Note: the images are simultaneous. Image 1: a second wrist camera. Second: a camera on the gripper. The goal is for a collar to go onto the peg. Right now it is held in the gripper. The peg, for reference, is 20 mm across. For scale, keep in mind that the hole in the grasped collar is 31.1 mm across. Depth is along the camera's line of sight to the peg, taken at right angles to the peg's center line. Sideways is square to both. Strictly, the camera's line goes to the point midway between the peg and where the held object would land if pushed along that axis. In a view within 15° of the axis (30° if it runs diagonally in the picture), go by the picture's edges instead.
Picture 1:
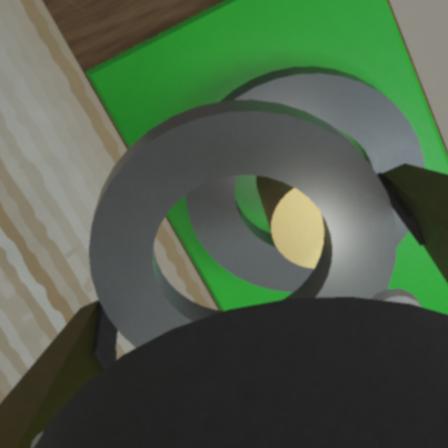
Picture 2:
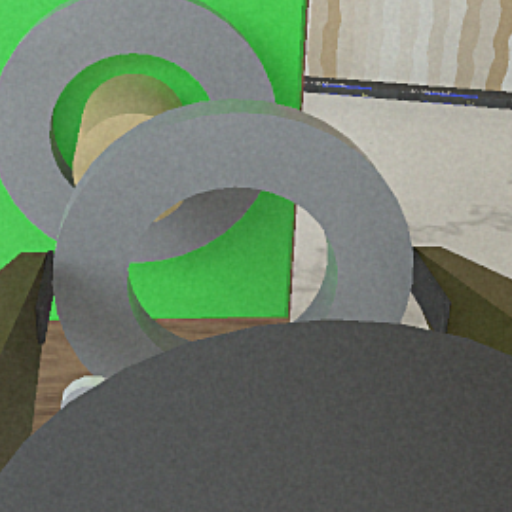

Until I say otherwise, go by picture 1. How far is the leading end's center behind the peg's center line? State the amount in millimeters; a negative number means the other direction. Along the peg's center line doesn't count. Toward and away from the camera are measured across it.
-9

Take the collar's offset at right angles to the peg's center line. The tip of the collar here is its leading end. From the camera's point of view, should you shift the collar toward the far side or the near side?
The far side
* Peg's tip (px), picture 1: [321, 224]
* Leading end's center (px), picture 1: [238, 239]
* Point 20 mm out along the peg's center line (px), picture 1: [346, 277]
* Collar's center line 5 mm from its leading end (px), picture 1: [241, 252]
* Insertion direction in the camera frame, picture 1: [0.01, -0.36, 0.93]
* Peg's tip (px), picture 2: [133, 171]
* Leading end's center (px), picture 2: [227, 261]
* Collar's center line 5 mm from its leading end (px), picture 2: [230, 277]
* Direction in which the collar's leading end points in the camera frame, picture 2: [0.01, -0.36, 0.93]
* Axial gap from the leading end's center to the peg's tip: 12 mm
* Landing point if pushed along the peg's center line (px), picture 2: [220, 228]
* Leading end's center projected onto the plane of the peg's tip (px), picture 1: [232, 211]
